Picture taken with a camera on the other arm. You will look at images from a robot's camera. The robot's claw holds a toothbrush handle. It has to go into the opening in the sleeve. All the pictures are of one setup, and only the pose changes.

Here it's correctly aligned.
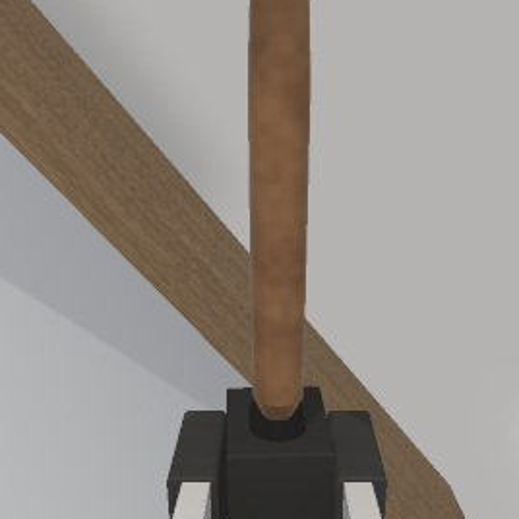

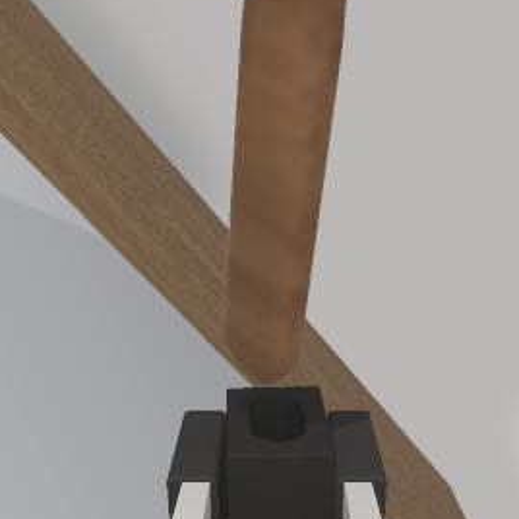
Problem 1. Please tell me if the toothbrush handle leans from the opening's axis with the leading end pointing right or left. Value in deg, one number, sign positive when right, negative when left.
-5
